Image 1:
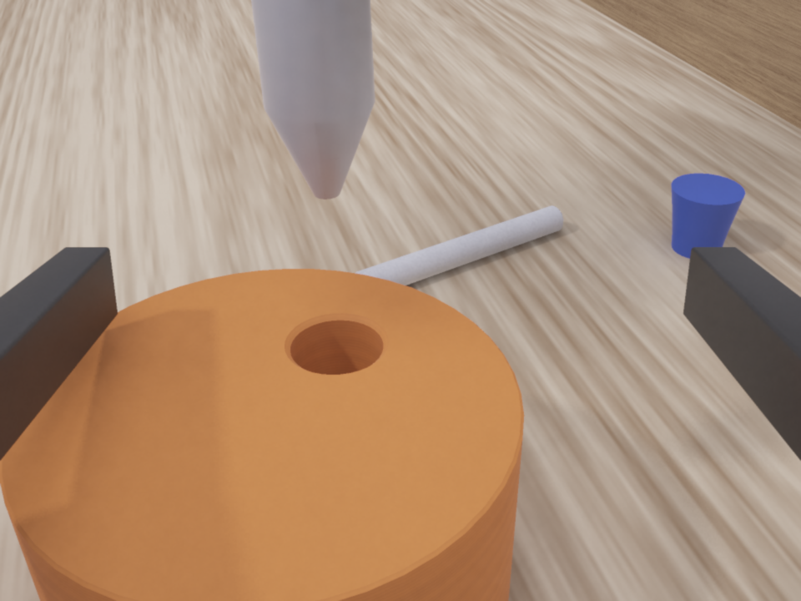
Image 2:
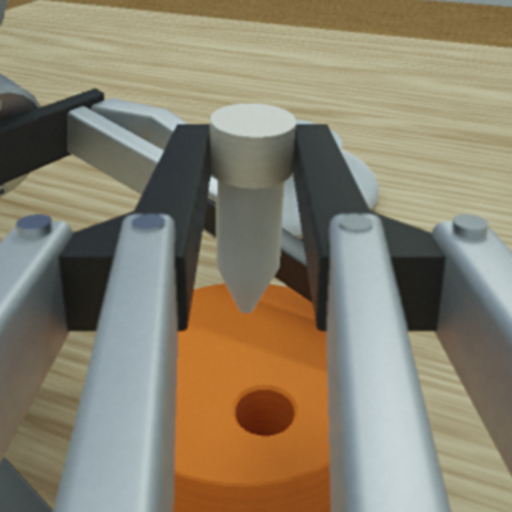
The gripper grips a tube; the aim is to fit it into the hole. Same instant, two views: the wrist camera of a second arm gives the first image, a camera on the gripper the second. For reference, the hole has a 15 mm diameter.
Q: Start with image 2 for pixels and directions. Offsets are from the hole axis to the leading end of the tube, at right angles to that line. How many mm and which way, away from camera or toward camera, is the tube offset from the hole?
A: 2.9 mm away from the camera.

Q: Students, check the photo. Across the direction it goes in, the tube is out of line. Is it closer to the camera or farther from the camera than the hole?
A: Farther

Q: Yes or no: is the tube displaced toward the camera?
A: No

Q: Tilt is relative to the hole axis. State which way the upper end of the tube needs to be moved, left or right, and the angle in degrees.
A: Left, 2 degrees

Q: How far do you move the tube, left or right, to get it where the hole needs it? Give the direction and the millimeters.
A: 4.6 mm right

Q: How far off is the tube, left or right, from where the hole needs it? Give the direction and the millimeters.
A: 4.6 mm left

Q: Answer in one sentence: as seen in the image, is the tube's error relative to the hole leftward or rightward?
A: Its error is leftward.
